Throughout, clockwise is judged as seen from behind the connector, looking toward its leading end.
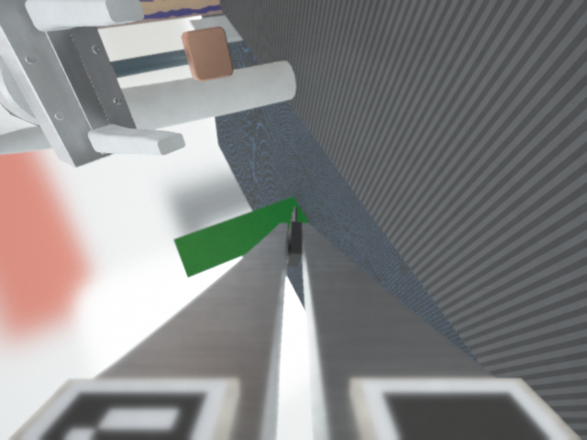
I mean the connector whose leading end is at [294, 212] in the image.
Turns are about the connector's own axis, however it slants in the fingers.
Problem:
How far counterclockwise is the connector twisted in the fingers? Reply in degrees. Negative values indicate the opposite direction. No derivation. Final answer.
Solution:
-10

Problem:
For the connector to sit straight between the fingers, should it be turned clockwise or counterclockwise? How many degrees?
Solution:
counterclockwise, 10°

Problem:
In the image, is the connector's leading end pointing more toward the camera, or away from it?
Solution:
away
